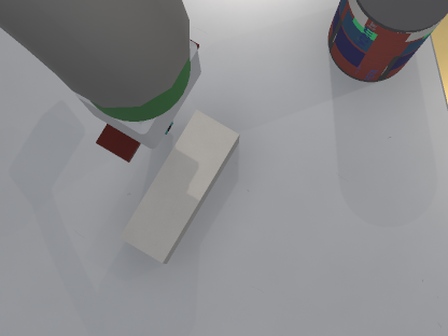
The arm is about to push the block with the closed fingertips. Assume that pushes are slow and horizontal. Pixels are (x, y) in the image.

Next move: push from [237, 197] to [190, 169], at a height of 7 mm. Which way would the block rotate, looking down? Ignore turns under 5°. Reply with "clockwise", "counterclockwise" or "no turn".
counterclockwise
